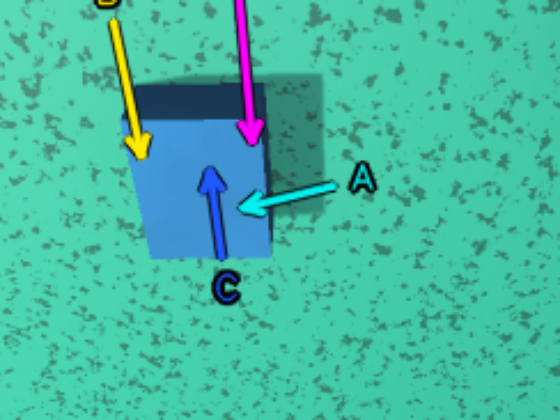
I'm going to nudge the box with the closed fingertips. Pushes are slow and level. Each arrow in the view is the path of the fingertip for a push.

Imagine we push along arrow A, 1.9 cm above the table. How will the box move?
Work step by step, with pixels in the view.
The push goes from (333, 186) to (243, 208).
In the view, it goes mostly left.
The center of mass is at (205, 174). Projected to the push's height, it's at (204, 179).
The push's line passes below the center of mass.
Pushing left, below the center of mass, turns it clockwise.
Answer: It slides, and turns clockwise by about 15° (seen from above).
